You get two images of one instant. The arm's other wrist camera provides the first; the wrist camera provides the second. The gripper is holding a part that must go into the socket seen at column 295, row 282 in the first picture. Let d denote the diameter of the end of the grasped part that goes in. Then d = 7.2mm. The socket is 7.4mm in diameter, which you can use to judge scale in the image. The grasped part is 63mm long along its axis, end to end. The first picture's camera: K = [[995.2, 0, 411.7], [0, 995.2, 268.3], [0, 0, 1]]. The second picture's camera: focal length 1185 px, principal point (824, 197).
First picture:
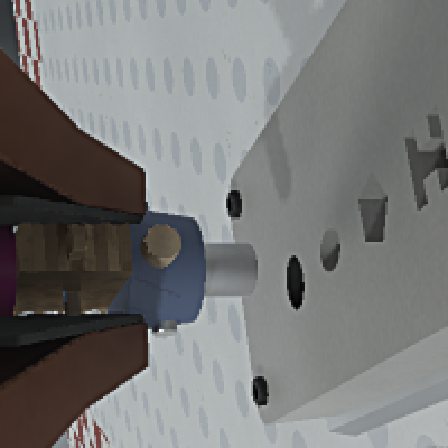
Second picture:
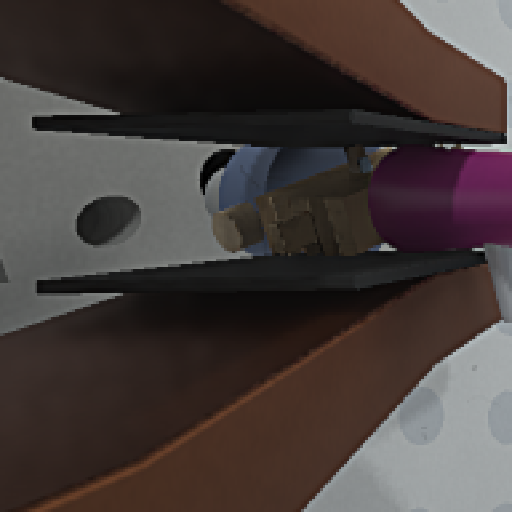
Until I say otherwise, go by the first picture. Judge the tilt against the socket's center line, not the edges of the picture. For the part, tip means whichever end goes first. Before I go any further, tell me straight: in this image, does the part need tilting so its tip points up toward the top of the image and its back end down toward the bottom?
Yes
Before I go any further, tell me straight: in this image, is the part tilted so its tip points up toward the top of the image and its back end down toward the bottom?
No
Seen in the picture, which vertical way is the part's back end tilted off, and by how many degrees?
Up, 3°
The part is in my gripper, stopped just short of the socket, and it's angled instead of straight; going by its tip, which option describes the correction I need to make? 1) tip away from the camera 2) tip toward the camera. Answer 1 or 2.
2
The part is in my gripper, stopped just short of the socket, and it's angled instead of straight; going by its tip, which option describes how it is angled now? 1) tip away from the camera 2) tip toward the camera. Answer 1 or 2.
1
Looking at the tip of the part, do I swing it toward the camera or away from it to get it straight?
Toward
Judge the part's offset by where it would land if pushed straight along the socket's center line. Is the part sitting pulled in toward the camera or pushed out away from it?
Pulled in toward the camera, 6 mm.
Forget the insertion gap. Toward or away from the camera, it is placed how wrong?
Too much toward the camera
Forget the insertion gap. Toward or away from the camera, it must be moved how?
Away from the camera
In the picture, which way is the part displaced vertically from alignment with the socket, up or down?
Up
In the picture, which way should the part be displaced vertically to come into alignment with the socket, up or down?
Down
